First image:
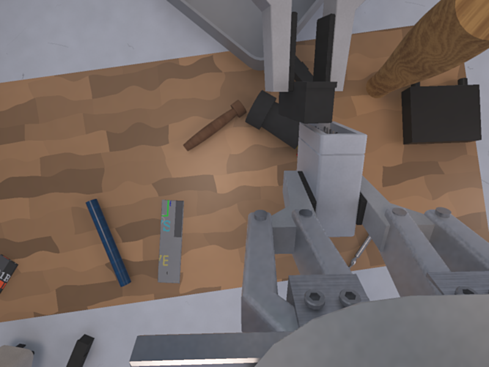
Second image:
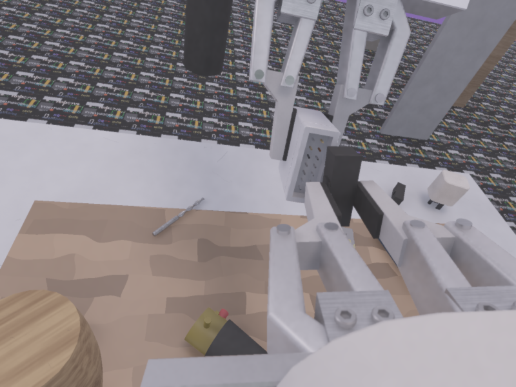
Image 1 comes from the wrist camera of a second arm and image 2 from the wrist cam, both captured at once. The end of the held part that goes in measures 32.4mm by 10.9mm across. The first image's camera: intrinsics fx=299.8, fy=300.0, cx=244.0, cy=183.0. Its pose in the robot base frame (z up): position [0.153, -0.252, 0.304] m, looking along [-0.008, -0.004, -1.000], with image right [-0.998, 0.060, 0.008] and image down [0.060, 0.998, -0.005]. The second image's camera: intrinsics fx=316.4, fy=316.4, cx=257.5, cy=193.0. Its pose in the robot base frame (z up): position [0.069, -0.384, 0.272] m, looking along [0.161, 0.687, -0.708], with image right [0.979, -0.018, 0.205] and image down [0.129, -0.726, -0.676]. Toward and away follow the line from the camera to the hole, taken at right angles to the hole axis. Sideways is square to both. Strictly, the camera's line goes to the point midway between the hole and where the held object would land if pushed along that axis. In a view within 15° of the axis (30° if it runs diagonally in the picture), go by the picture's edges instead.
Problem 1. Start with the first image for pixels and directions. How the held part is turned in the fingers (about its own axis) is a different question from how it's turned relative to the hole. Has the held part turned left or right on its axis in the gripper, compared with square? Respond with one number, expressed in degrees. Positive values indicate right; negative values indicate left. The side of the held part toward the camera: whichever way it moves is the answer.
-2

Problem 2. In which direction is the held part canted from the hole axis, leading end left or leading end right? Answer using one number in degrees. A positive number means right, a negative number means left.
0

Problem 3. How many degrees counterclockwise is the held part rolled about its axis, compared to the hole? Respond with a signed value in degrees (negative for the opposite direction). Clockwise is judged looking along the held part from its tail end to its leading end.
+9

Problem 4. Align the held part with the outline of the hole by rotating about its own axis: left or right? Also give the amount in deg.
Left, 9 degrees
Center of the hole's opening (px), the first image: [328, 127]
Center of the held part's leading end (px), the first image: [302, 118]
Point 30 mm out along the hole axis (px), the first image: [335, 48]
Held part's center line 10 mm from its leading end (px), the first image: [303, 93]
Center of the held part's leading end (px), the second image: [334, 179]
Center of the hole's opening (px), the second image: [311, 168]
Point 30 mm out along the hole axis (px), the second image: [326, 198]
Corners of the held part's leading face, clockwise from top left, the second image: [327, 145], [351, 146], [340, 209], [318, 209]
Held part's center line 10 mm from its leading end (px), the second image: [339, 188]
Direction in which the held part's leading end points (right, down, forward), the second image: [-0.03, -0.46, 0.89]
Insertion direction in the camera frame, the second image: [-0.03, -0.46, 0.89]
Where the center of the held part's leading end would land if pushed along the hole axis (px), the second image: [332, 176]
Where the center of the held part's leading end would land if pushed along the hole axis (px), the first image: [301, 126]
